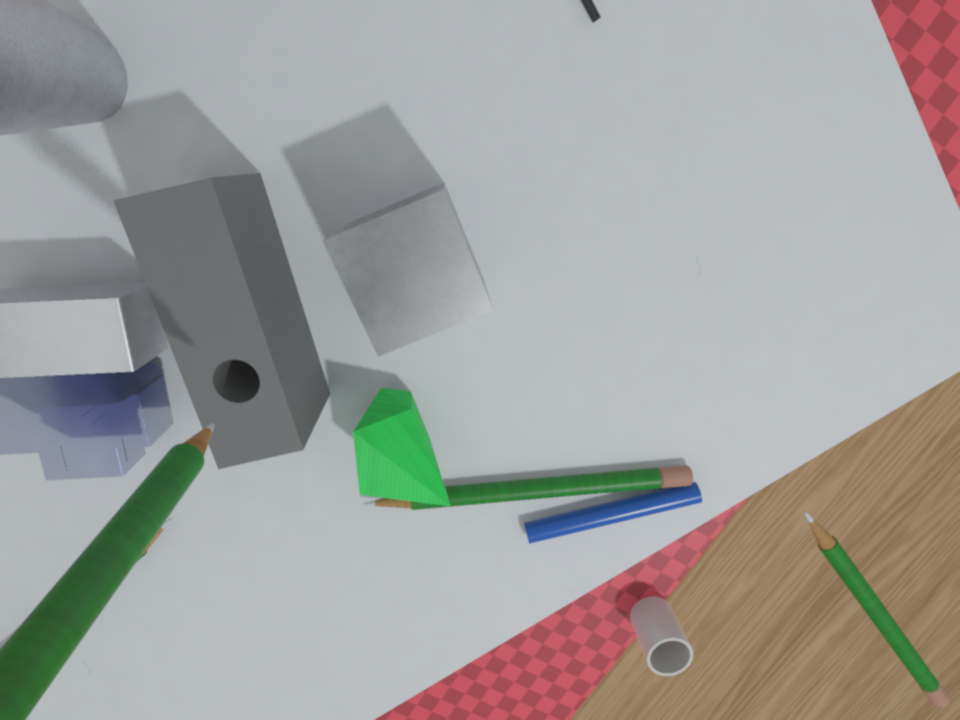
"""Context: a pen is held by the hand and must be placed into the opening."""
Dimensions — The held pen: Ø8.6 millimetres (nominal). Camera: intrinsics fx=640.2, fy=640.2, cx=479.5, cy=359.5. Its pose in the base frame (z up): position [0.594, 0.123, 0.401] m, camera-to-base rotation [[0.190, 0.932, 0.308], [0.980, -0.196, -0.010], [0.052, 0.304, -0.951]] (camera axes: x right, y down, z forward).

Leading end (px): (213, 424)
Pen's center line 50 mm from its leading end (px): (130, 530)
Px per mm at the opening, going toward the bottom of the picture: 3.1
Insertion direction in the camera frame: [-0.05, -0.30, 0.95]
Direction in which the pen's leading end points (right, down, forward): [-0.07, -0.32, 0.94]
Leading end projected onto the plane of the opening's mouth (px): (245, 386)
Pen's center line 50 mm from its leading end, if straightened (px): (124, 527)

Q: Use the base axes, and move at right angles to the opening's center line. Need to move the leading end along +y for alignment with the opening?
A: No

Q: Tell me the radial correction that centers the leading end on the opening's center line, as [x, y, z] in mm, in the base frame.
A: [-2.3, -2.2, 0.0]

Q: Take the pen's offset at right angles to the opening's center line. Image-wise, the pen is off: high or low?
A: Low

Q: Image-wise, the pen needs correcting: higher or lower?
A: Higher

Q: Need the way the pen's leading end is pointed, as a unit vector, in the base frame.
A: [-0.02, -0.02, -1.00]

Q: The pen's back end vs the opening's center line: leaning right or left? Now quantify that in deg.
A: Right, 1 degree

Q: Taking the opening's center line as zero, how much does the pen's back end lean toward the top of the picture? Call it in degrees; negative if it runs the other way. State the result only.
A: -1

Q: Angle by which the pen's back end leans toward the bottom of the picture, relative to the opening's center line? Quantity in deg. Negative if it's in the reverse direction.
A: +1
